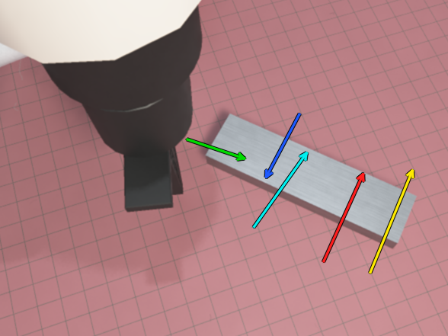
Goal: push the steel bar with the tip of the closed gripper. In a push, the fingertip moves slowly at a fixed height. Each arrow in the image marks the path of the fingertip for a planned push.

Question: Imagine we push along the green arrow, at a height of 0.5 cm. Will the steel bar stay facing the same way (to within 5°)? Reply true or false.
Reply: true
